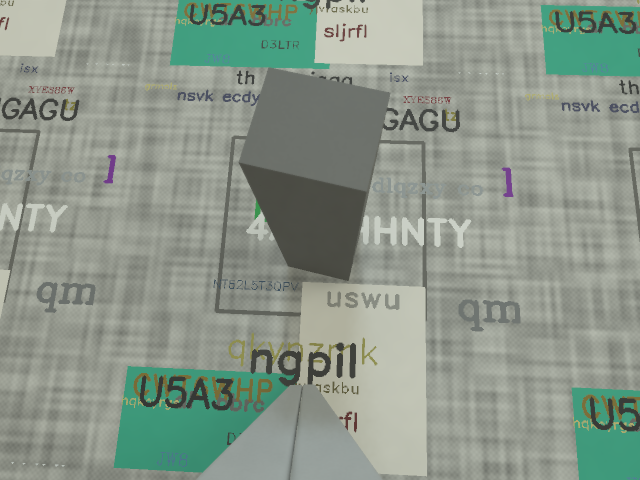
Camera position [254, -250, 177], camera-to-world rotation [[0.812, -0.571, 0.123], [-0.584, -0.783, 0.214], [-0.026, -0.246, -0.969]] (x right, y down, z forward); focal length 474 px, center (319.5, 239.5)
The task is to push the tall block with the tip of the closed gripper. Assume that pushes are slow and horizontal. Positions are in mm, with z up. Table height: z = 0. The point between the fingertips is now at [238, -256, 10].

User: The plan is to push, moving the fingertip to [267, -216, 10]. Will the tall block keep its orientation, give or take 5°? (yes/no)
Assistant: no

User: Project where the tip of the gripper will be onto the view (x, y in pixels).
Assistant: [307, 257]
